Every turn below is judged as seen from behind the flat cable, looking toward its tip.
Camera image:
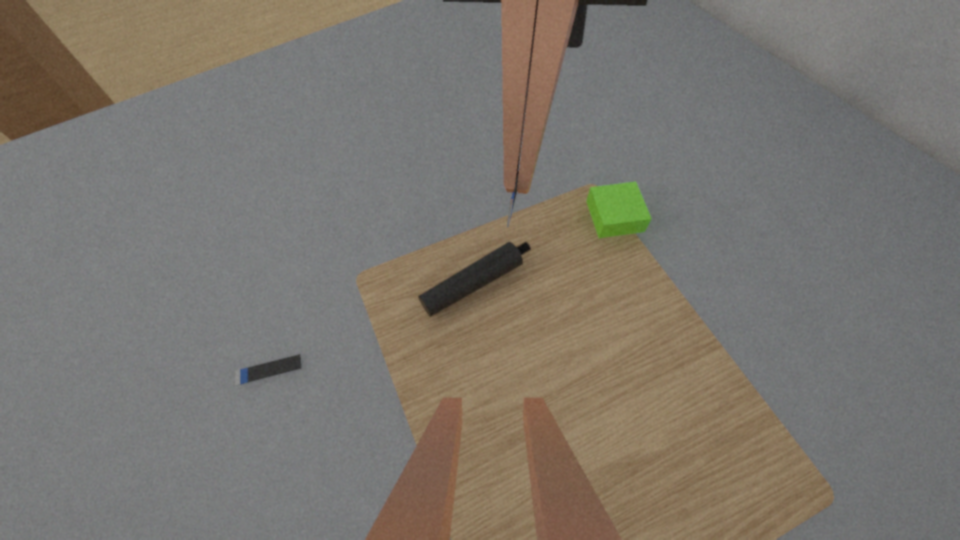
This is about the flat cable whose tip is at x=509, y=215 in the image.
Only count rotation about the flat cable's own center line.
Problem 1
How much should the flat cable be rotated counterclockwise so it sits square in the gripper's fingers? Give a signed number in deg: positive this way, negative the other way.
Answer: -5
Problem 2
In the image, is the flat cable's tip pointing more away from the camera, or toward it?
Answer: Toward
